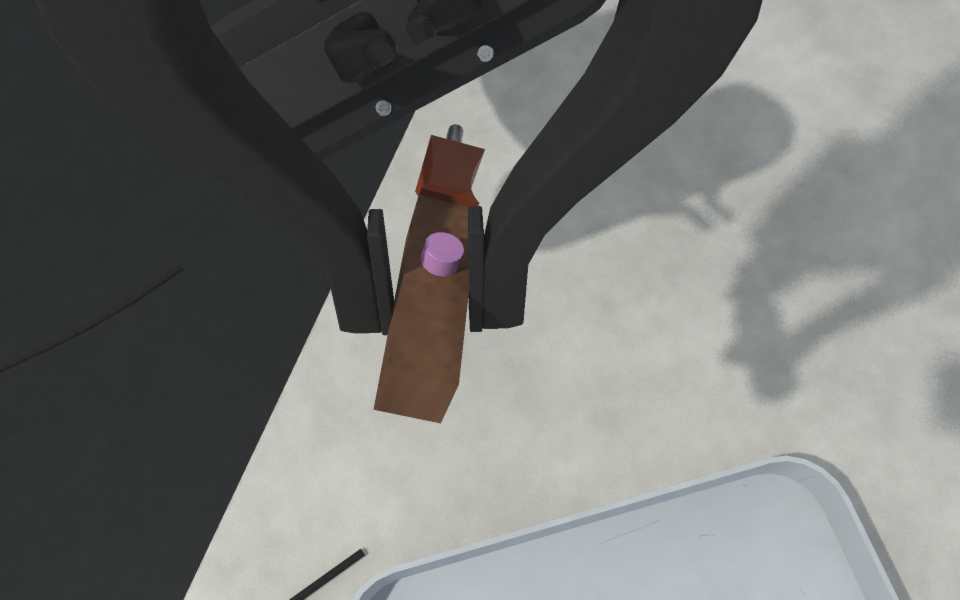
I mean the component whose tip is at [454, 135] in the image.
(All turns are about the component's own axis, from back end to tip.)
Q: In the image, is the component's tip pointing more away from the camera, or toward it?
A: Away
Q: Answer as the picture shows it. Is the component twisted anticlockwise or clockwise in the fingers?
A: Clockwise
